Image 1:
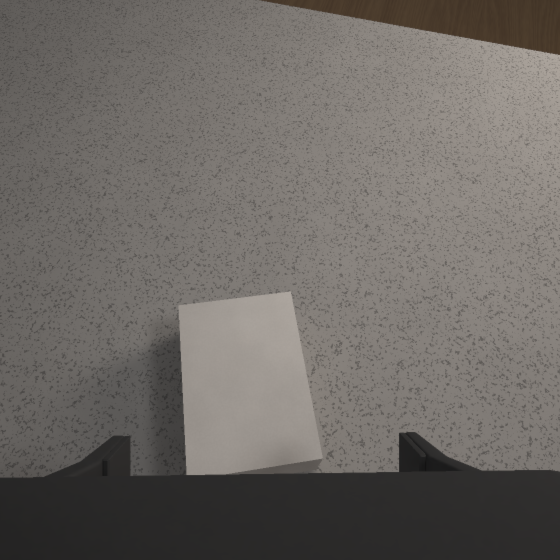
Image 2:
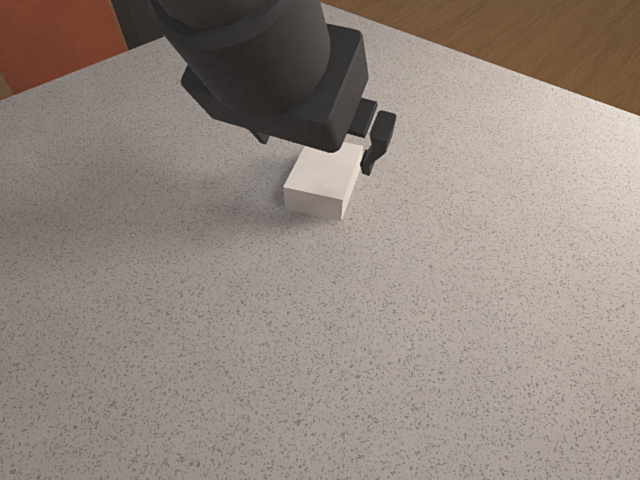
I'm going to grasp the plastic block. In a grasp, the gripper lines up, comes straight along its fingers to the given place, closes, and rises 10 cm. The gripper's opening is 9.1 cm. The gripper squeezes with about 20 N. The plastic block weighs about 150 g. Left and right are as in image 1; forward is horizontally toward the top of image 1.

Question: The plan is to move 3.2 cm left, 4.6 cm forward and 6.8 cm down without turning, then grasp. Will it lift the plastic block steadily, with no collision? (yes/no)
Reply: no

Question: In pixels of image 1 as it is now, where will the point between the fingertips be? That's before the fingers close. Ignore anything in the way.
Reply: (205, 385)

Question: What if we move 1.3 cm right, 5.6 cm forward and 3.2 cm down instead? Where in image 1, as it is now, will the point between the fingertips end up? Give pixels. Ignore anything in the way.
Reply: (296, 339)

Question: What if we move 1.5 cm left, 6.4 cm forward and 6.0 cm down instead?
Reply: (239, 346)

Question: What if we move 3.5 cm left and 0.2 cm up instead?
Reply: (160, 452)

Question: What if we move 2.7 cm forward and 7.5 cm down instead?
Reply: (266, 426)

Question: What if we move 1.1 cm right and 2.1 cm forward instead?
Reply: (297, 392)

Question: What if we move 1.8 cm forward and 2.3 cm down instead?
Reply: (266, 417)
